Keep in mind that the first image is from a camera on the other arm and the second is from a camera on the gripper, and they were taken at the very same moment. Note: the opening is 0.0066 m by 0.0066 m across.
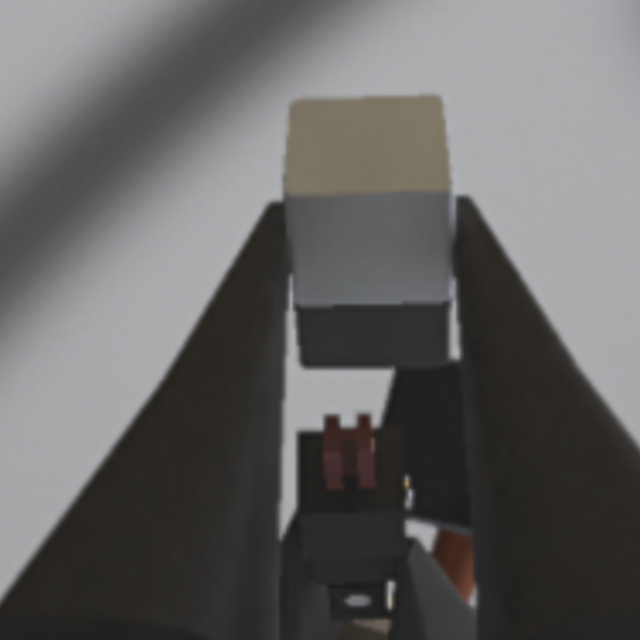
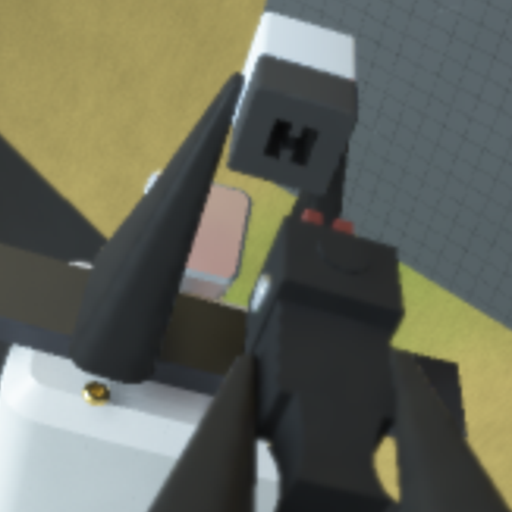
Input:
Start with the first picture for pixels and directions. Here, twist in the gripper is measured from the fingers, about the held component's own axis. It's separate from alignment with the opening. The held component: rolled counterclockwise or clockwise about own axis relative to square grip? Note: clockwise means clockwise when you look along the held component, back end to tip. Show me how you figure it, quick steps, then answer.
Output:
Across its tip, its midline runs from (323, 433) to (373, 430)
Square in the fingers, that would run from (324, 425) to (371, 438)
So it's rolled about 23° clockwise
So: clockwise
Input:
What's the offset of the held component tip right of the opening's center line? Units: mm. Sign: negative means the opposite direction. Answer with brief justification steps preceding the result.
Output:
Tip at (348, 432), opening at (373, 318)
Gap along the axis ≈ 23.7 mm
Pushed straight in, it lands at (339, 298)
Its miss has a component of 33.1 px left
Scale that way ≈ 9.11 px/mm
Offset = 33.1 / 9.11 = 3.6 mm
So: -3.6
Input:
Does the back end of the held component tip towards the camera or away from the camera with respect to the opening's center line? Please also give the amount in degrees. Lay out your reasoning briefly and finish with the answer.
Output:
Tip at (348, 432)
30 mm back along its center line: (355, 546)
If it were straight, that would be at (356, 559)
The difference has a component of 12.0 px away from the camera
At about 5.63 px/mm, that's 12.0 / 5.63 = 2.1 mm
Its back end leans asin(2.1 / 30) = 4° that way, so its tip points towards the camera
So: away, 4 degrees
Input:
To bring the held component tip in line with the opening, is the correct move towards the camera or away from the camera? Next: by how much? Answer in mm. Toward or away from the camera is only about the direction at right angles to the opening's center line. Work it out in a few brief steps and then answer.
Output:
Tip at (348, 432), opening at (373, 318)
Gap along the axis ≈ 23.7 mm
Pushed straight in, it lands at (339, 298)
Its miss has a component of 21.4 px away from the camera
Scale that way ≈ 6.36 px/mm
Offset = 21.4 / 6.36 = 3.4 mm
So: towards, 3.4 mm
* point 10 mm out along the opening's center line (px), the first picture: (376, 378)
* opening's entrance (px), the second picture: (291, 143)
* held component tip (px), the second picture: (320, 233)
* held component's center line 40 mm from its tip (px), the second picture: (325, 468)
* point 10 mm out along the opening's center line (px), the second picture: (288, 182)
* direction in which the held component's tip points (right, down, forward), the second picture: [0.00, -0.51, 0.86]
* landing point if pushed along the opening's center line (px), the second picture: (322, 132)
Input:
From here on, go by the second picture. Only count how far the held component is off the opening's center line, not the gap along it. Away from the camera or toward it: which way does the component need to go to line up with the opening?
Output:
away
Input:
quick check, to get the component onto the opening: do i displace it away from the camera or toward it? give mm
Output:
away from the camera, 2.1 mm
